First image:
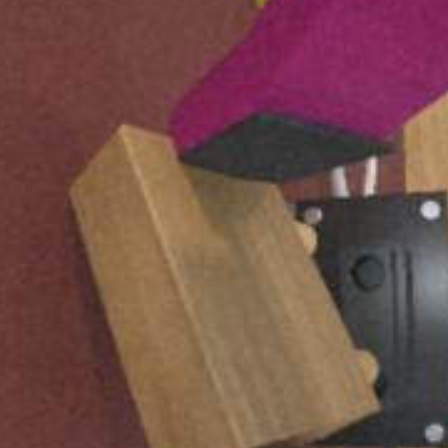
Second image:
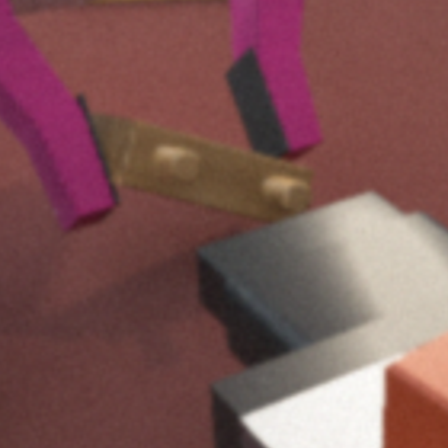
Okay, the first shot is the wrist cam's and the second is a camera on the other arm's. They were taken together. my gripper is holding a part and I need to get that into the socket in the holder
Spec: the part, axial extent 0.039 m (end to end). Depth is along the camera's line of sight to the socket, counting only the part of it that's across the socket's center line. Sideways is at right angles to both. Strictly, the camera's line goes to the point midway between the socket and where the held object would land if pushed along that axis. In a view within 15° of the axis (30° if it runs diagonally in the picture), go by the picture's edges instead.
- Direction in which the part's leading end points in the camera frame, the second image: [0.49, 0.18, -0.85]
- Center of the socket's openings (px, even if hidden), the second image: (289, 246)

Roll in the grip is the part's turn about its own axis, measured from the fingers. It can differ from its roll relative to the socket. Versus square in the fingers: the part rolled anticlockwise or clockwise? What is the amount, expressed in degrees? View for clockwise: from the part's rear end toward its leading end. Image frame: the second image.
30.1 deg anticlockwise

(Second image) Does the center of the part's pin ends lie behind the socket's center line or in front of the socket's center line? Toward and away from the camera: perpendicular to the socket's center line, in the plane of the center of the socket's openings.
Behind
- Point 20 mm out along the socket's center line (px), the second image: (228, 196)
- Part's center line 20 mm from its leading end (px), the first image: (252, 299)

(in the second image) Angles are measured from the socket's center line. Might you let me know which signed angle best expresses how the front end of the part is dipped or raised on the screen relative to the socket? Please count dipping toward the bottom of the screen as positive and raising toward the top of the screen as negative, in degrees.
-9.4°
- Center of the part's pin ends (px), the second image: (244, 183)
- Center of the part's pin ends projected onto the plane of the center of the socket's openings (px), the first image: (356, 298)
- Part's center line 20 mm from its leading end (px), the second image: (203, 172)
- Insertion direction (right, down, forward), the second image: [0.57, 0.46, -0.68]
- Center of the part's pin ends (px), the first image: (331, 303)

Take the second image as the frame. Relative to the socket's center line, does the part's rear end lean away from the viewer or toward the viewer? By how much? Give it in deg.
17.2 deg away

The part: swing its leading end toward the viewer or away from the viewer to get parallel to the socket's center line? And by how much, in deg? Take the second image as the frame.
17.2 deg away

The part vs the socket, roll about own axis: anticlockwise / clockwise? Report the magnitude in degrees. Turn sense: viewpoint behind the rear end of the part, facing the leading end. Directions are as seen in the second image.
27.9 deg anticlockwise

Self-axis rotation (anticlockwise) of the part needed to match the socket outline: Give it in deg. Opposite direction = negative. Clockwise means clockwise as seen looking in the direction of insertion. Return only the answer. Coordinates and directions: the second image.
-27.9
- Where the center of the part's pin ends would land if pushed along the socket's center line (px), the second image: (323, 246)
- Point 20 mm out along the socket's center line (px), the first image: (352, 340)
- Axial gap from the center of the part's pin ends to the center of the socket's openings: 26 mm
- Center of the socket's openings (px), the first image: (367, 330)
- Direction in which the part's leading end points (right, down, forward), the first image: [0.66, -0.01, 0.75]
